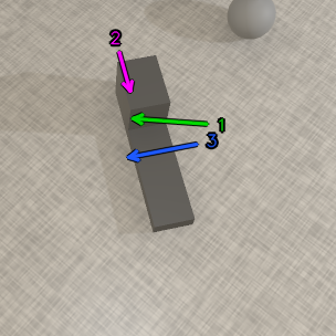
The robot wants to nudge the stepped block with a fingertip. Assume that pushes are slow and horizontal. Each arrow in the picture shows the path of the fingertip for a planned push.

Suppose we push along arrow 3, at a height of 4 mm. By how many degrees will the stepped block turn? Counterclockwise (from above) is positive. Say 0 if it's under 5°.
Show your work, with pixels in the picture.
The push goes from [196, 144] to [128, 157].
In the picture, it goes mostly left.
The center of mass is at [147, 123]. Projected to the push's height, it's at [146, 131].
The push's line passes below the center of mass.
Pushing left, below the center of mass, turns it clockwise.
Answer: -45
